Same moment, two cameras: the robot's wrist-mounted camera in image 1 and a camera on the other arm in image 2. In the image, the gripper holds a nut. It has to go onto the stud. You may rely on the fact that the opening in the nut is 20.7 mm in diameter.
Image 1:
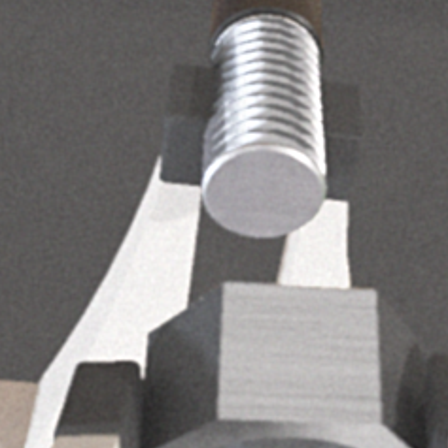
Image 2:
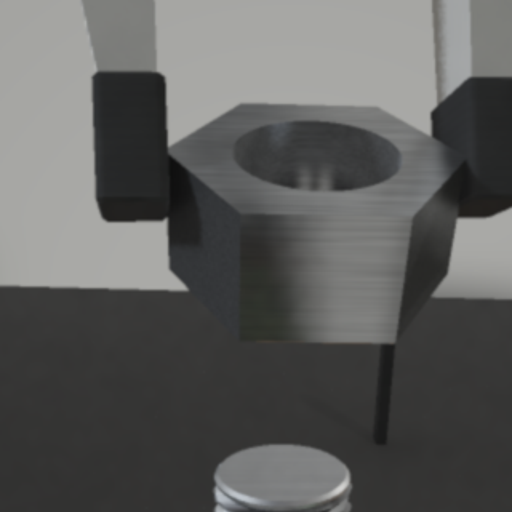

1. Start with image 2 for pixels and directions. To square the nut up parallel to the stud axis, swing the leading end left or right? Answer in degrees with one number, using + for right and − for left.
2

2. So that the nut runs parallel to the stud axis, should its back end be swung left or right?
left

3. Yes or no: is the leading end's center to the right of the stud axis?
yes

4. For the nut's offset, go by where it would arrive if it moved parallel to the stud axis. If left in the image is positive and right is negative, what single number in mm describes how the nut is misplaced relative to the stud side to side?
-3.3 mm

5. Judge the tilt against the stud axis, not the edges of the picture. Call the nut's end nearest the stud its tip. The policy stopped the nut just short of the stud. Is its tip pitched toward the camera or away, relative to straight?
Its tip is pitched away from the camera.
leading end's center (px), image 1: (286, 336)
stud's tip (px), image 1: (263, 194)
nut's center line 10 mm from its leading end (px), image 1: (286, 409)
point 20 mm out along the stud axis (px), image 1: (262, 289)
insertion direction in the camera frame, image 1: [-0.03, -0.62, 0.79]
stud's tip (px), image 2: (282, 471)
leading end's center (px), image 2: (309, 273)
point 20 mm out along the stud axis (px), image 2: (283, 336)
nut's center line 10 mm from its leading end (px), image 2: (314, 205)
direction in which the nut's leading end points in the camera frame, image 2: [-0.04, 0.81, 0.59]
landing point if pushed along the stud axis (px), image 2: (305, 469)
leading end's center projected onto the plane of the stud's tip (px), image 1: (285, 195)
